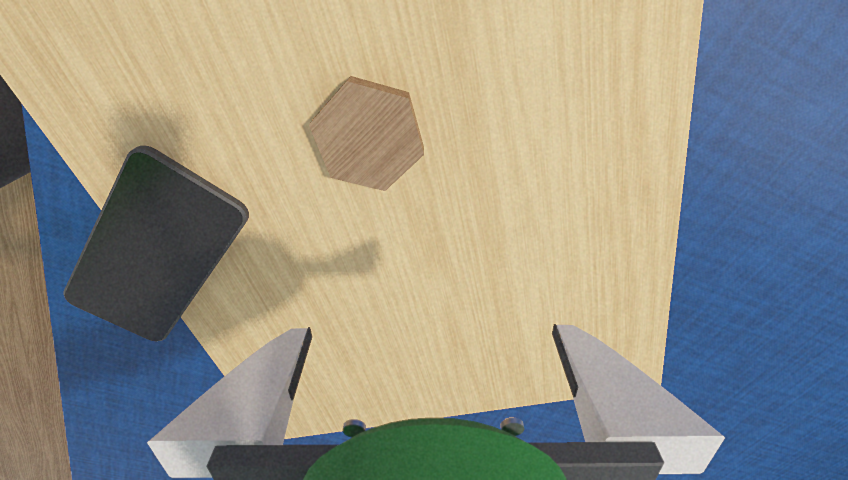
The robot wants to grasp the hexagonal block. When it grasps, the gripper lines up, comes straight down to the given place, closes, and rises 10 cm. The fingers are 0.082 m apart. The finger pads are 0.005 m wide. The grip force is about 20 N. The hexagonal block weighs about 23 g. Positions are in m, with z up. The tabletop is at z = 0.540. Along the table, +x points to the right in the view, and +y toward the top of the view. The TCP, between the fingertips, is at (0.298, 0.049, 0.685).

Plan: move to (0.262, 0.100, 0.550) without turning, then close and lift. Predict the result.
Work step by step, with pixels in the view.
Open fingertips: (287, 83) and (438, 80)
Their height above the table: 0.010 m
Way in: clear.
The fingers overlap it by 0.003 m from their tips.
They meet a corner or a slope.
That's too steep for friction to hold.
Answer: It slips out as the fingers close.

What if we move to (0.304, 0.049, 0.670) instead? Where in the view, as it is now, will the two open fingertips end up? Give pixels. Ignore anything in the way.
(336, 302) and (558, 299)

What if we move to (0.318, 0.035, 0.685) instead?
(373, 359) and (603, 357)

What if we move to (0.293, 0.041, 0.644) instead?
(325, 275) and (515, 272)

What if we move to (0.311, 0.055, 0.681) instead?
(350, 310) and (591, 307)
